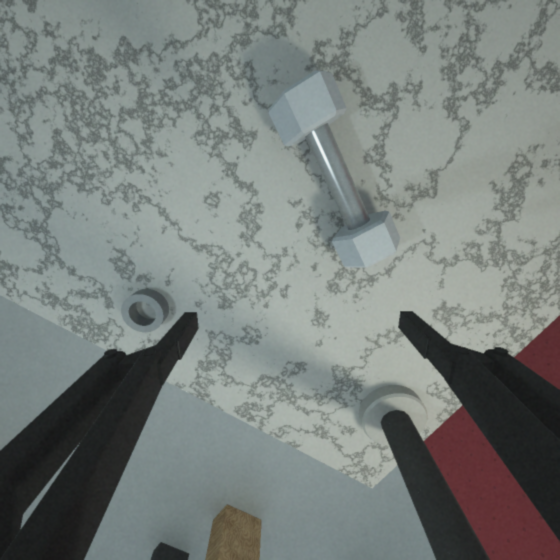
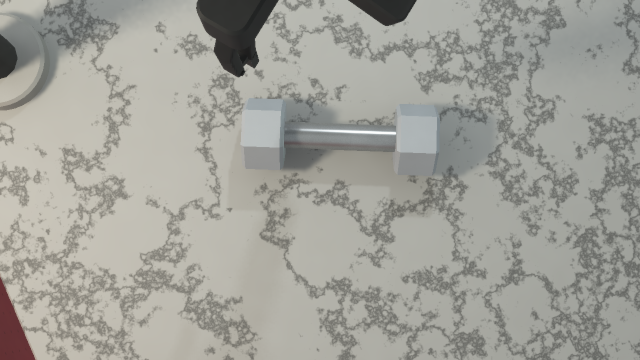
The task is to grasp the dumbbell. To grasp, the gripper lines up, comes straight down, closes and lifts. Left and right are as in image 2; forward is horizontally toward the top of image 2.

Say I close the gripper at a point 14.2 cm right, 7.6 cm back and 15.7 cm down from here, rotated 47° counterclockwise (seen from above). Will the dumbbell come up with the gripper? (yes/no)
no
